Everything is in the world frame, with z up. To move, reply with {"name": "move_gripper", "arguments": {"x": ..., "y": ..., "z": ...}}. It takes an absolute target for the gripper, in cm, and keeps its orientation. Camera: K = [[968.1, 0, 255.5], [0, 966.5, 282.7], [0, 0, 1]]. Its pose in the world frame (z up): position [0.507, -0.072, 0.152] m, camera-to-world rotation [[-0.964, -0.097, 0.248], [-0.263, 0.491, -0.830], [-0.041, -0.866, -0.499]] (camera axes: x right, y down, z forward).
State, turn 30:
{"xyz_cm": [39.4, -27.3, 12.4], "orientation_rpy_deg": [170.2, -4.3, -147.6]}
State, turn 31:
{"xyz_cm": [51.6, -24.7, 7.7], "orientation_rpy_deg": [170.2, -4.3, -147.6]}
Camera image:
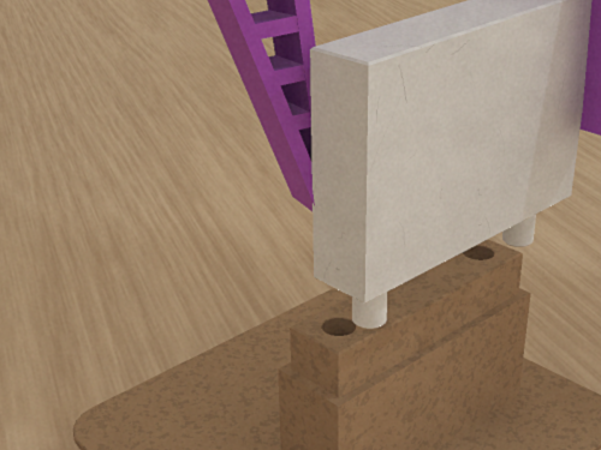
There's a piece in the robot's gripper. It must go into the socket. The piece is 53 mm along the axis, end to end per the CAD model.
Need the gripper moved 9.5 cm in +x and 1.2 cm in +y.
{"name": "move_gripper", "arguments": {"x": 61.1, "y": -23.5, "z": 7.7}}
